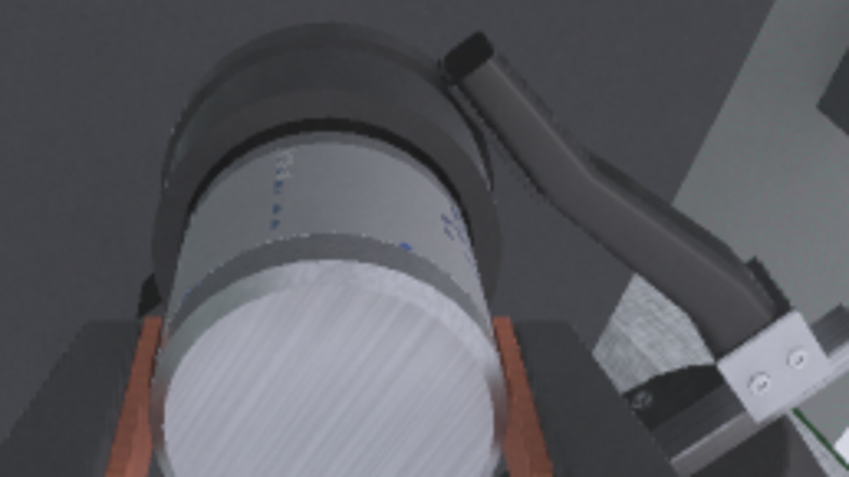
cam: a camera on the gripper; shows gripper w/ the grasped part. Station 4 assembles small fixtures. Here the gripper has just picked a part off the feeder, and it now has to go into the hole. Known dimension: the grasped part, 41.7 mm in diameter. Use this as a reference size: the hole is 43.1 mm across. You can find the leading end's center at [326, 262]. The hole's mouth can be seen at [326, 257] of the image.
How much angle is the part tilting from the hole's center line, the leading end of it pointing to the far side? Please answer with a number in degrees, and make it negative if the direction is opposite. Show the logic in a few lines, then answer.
If it were straight, the part would be seen about 26° from end-on
It's seen about 26° from end-on
Its tail end leans 26 - 26 = 0°
So: 0
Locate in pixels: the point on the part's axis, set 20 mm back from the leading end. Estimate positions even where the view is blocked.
[327, 327]
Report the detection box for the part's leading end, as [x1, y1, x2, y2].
[198, 141, 454, 372]
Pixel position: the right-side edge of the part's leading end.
[454, 263]
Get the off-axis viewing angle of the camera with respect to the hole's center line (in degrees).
25
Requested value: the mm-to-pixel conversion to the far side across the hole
6.2
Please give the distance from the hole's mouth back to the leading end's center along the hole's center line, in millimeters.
0.4
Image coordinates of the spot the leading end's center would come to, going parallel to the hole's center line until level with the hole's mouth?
[326, 260]
